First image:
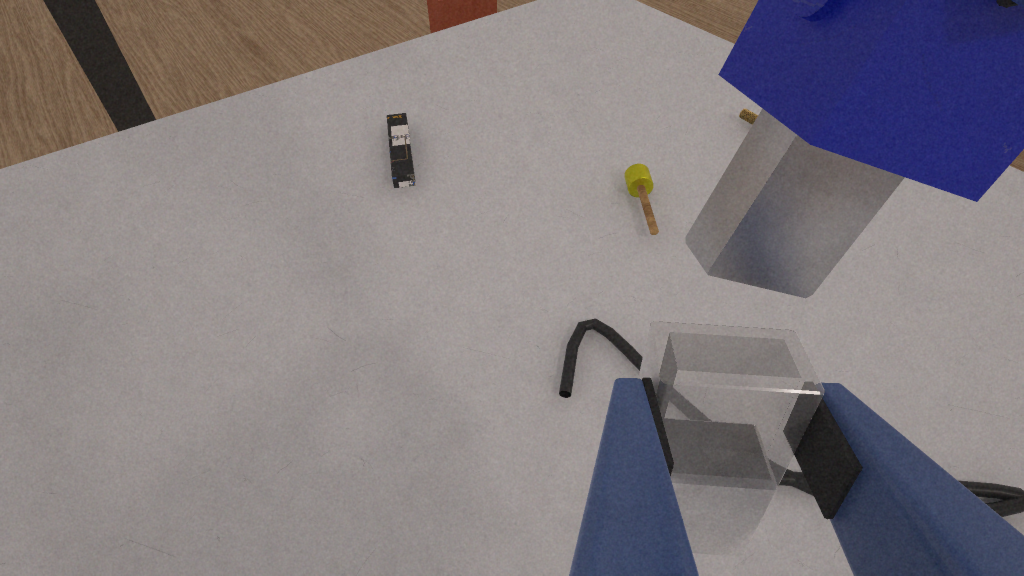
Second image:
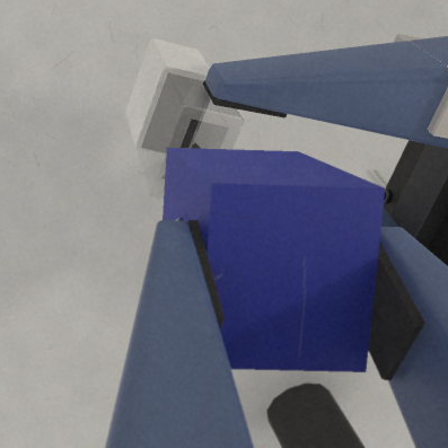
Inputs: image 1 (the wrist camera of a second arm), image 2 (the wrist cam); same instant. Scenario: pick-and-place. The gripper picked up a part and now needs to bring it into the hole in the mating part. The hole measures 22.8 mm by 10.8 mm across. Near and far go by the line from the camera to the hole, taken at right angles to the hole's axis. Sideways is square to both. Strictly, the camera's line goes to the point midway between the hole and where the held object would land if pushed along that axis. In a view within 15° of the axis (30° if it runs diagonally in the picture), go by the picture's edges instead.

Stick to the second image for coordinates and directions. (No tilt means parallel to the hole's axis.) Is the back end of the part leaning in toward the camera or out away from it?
toward
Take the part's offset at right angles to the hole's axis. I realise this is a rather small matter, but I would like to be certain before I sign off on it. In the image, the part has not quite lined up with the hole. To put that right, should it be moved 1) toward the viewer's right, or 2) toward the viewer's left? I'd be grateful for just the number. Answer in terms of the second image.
1
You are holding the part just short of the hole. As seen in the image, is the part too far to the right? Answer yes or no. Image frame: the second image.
No
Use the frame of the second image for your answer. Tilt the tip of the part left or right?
Right
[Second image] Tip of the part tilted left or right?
Left
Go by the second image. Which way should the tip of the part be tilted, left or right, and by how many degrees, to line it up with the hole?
Right, 9 degrees
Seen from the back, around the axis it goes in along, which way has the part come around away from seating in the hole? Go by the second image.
Counterclockwise
